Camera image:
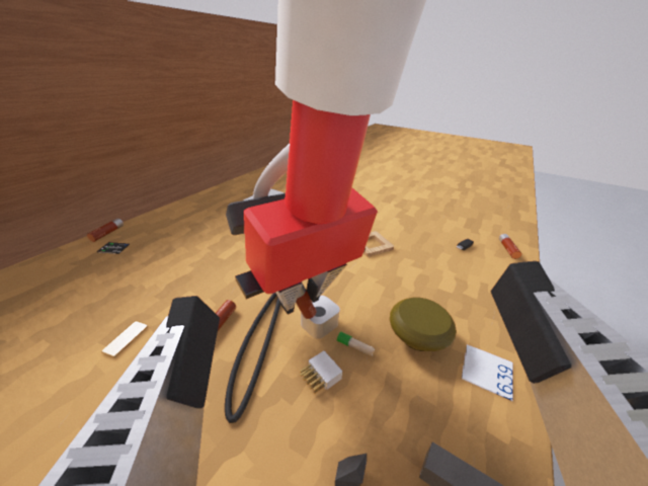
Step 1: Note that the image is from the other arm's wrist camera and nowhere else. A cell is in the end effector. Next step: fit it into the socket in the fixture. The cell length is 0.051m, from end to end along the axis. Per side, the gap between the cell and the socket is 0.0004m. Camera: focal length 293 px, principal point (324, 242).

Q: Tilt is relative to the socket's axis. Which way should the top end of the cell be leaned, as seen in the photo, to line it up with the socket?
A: Right

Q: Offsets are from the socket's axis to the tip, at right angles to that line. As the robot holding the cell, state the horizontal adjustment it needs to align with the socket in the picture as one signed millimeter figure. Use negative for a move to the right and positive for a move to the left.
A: -9.4 mm

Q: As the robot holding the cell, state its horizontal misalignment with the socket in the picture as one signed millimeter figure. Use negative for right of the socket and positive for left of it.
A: +9.4 mm

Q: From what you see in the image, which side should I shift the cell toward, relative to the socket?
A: The right

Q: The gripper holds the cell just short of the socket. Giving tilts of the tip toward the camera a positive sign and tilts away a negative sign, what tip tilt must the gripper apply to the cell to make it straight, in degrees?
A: +13°

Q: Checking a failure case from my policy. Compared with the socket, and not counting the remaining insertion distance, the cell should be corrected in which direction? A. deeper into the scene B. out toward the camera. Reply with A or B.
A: A

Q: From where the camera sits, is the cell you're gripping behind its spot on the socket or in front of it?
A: In front

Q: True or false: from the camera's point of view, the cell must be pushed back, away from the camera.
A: True
